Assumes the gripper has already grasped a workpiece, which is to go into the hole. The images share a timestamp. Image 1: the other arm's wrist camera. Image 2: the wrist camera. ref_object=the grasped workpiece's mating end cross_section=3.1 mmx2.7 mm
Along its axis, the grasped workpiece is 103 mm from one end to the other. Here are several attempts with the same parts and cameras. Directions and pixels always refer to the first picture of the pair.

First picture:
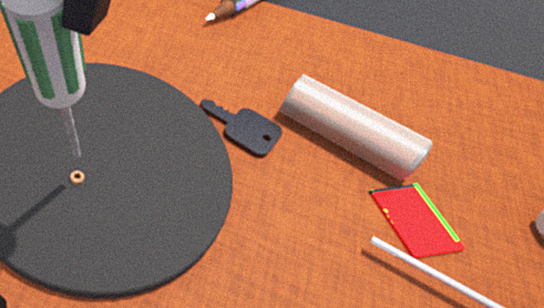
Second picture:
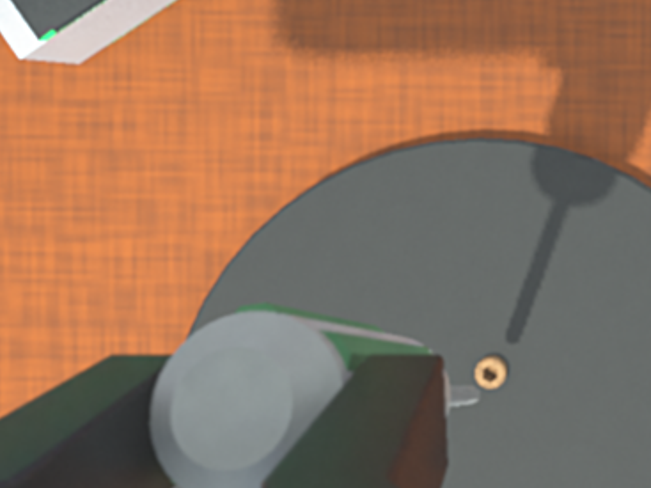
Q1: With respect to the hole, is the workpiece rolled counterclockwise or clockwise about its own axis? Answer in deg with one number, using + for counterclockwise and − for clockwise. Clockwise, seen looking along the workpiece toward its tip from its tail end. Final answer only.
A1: -0.9
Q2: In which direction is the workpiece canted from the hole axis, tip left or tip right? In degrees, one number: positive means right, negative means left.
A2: +6.2
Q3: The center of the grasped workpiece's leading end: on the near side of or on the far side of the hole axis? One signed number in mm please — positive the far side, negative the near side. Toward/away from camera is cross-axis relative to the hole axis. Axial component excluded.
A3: -0.9

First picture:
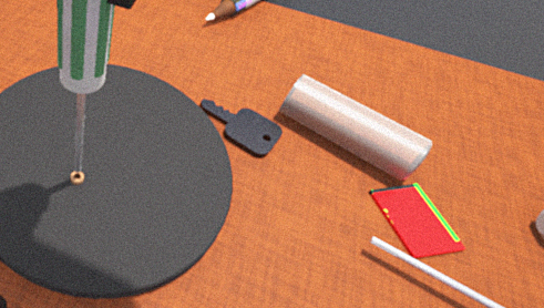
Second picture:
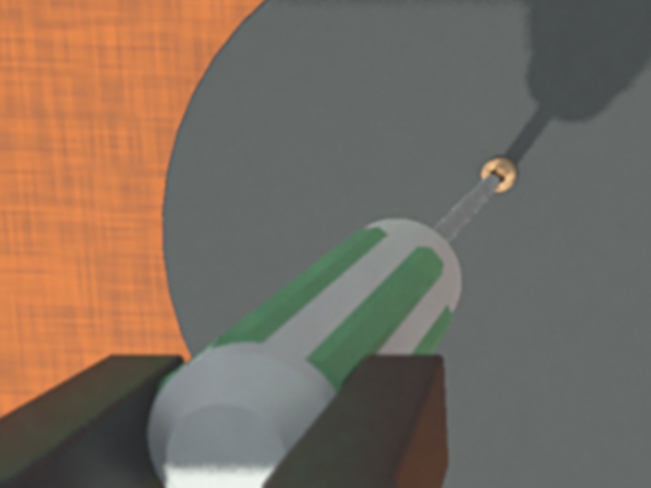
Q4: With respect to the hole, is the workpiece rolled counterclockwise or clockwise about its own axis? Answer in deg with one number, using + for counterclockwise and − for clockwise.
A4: 0.0
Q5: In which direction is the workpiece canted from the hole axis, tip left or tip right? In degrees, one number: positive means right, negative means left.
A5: 0.0
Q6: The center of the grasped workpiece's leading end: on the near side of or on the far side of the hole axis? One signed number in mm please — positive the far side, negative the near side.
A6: 0.0

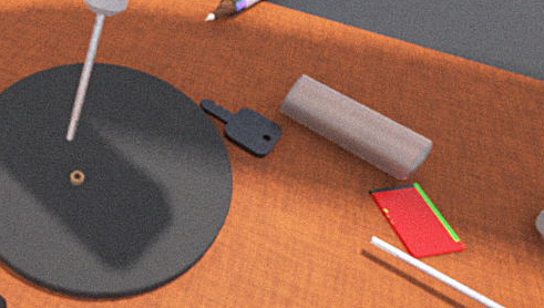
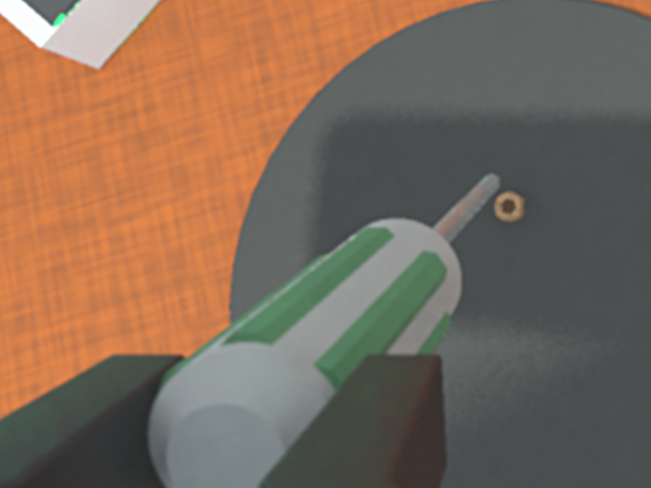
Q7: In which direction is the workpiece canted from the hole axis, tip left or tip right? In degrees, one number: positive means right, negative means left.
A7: -10.1
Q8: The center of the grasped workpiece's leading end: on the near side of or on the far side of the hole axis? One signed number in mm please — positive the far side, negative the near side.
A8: +1.4

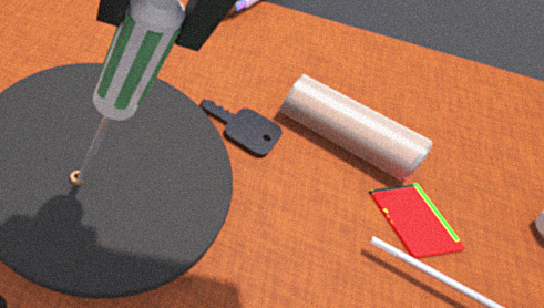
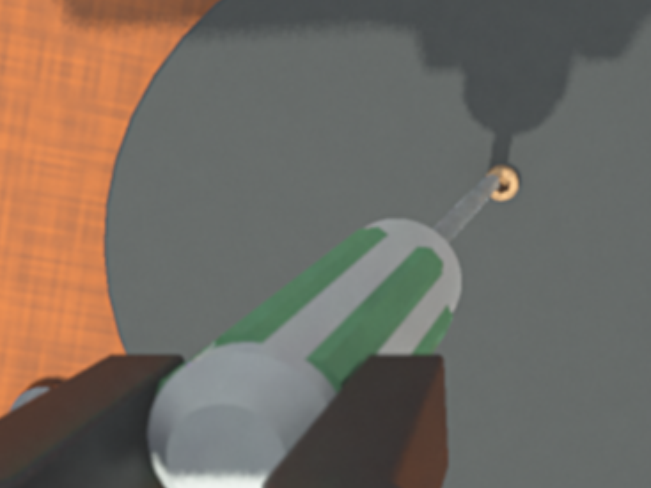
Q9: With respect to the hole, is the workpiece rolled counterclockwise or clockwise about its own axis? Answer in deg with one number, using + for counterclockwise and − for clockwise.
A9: +12.7
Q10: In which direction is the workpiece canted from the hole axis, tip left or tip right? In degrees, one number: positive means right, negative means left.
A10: -10.0
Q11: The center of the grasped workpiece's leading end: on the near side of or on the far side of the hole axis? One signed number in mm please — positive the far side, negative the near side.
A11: -1.0

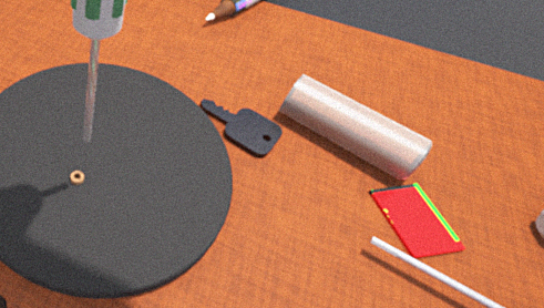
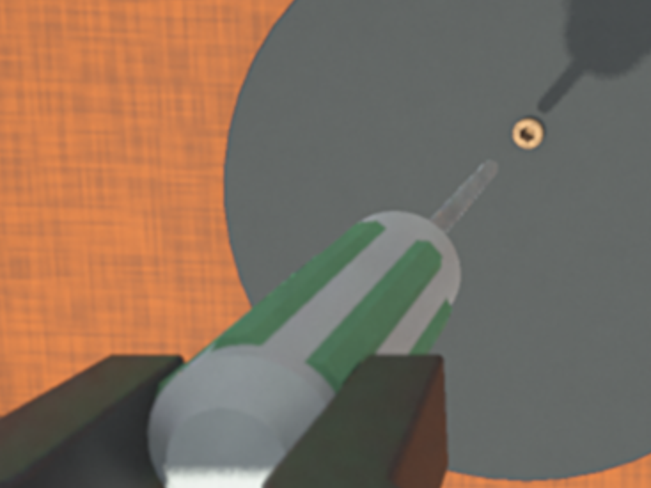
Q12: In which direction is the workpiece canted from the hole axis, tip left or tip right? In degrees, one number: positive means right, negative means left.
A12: -0.6
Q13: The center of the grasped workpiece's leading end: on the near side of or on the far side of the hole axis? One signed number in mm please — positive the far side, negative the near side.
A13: +1.0
